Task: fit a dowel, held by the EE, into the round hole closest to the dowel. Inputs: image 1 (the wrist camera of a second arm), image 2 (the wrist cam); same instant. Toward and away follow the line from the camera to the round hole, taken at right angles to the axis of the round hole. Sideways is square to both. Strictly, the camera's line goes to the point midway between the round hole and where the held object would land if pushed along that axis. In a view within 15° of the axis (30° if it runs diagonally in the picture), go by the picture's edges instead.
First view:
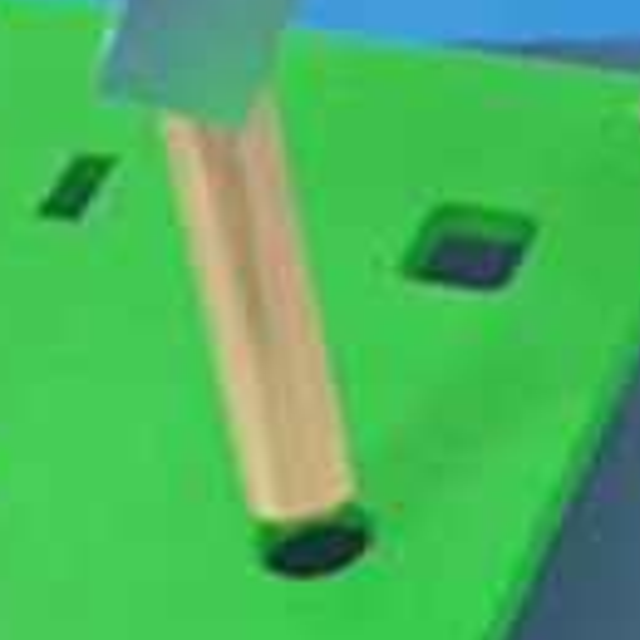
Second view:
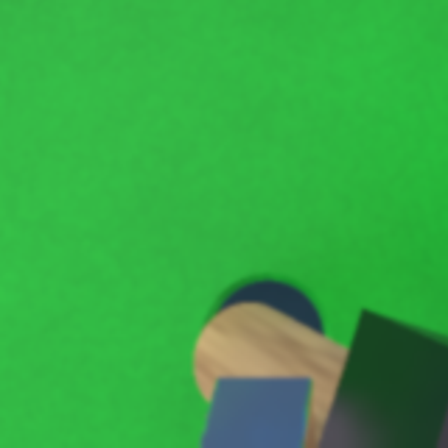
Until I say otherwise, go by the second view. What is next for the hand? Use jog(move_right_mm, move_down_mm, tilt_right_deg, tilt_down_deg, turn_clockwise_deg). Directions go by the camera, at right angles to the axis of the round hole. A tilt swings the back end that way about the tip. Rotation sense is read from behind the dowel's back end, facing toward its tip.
jog(1.0, -0.1, -20, 3, 0)
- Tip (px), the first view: [301, 494]
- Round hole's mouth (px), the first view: [313, 532]
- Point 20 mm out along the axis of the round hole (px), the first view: [264, 357]
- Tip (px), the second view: [245, 358]
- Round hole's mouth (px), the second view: [266, 341]
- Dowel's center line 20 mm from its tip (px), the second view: [315, 404]
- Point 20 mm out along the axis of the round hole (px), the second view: [234, 402]
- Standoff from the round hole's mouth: 5.5 mm
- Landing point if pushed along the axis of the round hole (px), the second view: [254, 343]
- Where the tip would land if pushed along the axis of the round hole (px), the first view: [314, 540]
